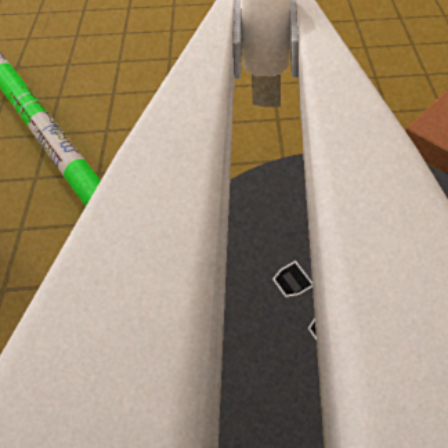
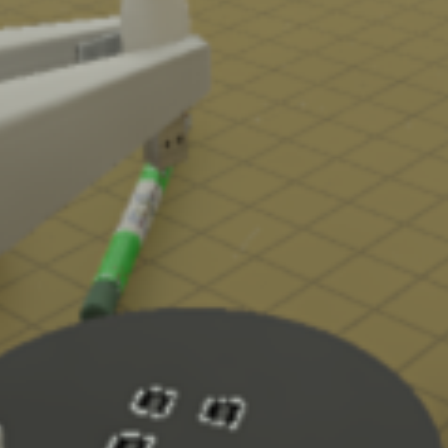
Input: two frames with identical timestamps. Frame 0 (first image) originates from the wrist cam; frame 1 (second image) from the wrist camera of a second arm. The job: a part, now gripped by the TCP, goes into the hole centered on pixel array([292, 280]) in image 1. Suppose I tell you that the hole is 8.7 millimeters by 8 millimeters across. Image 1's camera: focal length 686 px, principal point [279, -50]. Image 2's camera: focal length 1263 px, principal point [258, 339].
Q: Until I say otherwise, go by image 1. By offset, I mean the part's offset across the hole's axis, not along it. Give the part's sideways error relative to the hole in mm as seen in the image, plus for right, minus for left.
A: -7 mm

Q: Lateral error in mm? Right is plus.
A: -7 mm

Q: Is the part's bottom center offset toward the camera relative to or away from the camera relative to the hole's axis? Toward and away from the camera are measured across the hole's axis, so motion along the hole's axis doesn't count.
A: Away

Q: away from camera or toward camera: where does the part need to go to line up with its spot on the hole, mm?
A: toward camera, 13 mm

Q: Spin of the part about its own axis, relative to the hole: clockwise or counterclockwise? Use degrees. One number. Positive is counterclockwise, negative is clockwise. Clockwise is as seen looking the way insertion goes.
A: -31

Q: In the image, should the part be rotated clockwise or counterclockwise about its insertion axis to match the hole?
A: counterclockwise
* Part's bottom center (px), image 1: [266, 97]
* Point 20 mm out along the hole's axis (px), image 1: [292, 230]
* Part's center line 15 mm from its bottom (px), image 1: [265, 50]
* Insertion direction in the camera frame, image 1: [0.00, 0.89, 0.46]
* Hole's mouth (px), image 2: [153, 402]
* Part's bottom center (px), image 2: [163, 160]
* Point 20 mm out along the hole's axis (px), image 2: [148, 330]
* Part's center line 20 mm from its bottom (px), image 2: [158, 73]
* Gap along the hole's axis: 55 mm
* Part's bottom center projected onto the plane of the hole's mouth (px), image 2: [176, 367]
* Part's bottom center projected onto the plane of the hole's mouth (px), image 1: [268, 242]
